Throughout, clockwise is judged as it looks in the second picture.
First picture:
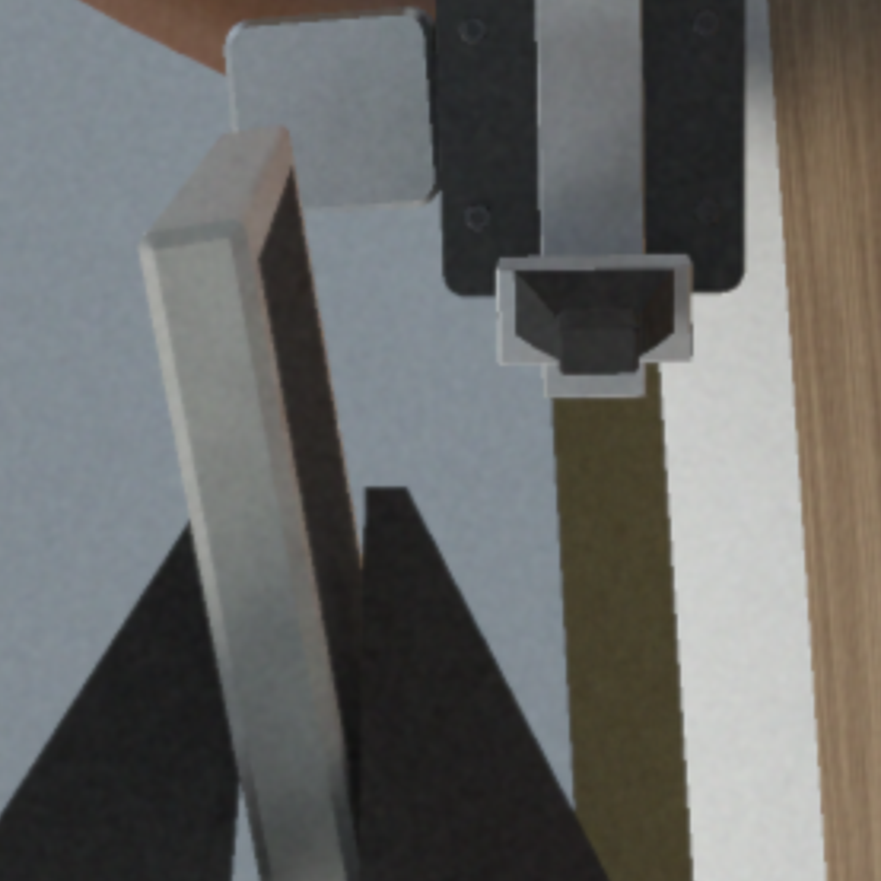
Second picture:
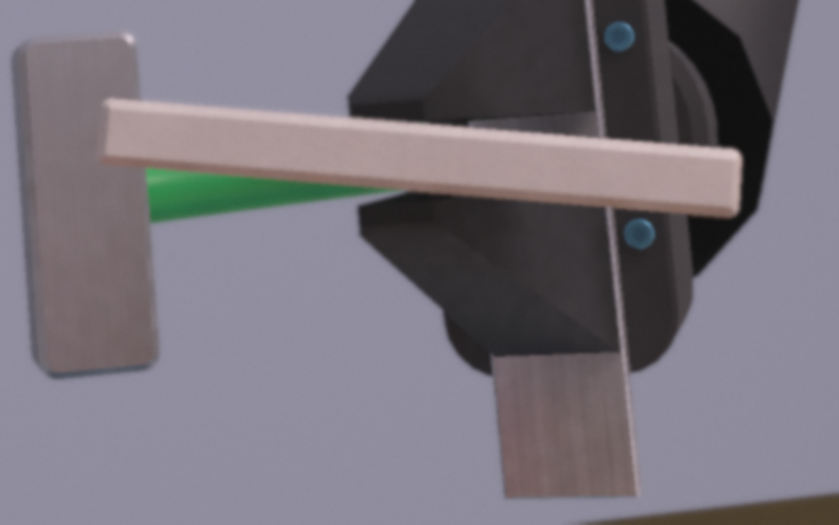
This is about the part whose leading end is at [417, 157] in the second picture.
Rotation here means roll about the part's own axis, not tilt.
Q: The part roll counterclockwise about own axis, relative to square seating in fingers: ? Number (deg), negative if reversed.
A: -9
